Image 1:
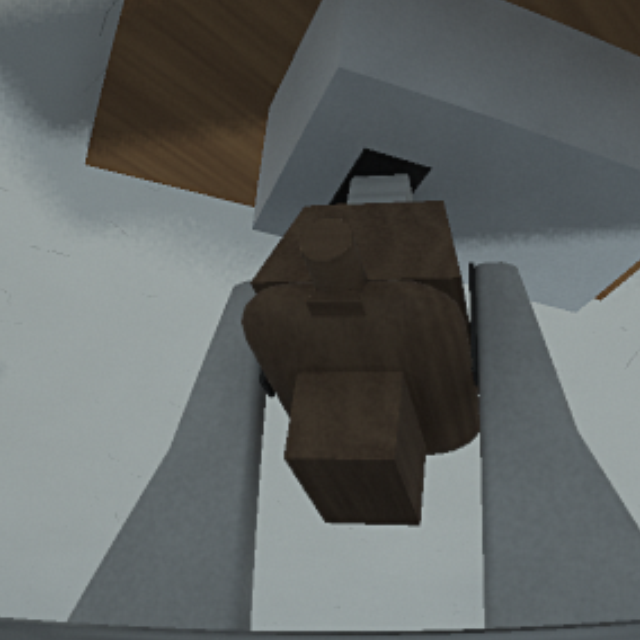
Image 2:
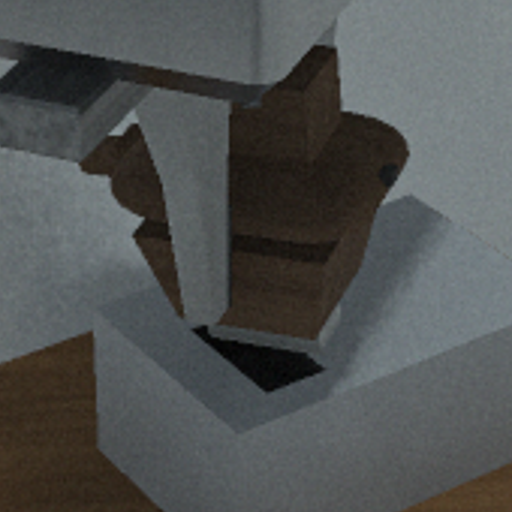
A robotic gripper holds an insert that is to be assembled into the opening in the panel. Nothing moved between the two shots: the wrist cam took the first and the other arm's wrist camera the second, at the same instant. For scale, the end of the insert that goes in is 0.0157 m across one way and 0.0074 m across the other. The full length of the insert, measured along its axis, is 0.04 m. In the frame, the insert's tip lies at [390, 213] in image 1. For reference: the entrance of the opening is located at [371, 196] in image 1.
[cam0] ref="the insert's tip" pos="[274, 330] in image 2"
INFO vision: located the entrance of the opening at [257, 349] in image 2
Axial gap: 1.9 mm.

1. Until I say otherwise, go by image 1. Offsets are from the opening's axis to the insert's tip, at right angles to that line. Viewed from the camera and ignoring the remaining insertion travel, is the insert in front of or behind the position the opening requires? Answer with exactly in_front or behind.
behind

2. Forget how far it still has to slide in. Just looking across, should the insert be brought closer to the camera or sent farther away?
closer

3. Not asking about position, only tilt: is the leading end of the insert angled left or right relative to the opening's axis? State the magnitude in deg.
4.2 deg right

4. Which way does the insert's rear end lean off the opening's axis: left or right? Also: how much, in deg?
4.2 deg left

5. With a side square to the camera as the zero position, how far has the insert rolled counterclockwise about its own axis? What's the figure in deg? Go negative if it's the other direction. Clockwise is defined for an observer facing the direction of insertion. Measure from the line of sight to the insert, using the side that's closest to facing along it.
14.1

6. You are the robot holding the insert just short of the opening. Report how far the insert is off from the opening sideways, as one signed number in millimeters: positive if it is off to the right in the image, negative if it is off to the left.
+2.6 mm

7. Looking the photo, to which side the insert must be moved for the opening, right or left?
Left

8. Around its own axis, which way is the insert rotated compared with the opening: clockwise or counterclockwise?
counterclockwise

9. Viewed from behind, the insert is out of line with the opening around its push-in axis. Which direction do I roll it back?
Clockwise

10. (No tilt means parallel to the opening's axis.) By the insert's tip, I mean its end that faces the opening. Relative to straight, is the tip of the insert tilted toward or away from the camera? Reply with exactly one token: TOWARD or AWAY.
AWAY

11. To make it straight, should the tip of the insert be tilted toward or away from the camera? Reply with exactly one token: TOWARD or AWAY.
TOWARD
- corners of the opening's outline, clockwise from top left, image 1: [366, 151], [426, 169], [376, 237], [321, 222]
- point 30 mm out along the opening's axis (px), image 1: [363, 402]
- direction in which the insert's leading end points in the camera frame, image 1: [0.06, -0.83, 0.55]
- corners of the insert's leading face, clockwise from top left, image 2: [232, 307], [337, 324], [318, 354], [212, 336]
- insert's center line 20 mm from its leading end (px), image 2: [262, 201]
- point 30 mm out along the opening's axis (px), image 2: [258, 148]
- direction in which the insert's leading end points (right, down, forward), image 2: [0.12, 0.83, 0.55]
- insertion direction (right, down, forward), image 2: [0.03, 0.85, 0.53]
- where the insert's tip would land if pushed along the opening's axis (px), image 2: [274, 342]
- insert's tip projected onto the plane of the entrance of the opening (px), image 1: [390, 202]

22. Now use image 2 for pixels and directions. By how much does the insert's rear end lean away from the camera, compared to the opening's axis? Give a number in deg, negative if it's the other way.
-1.7
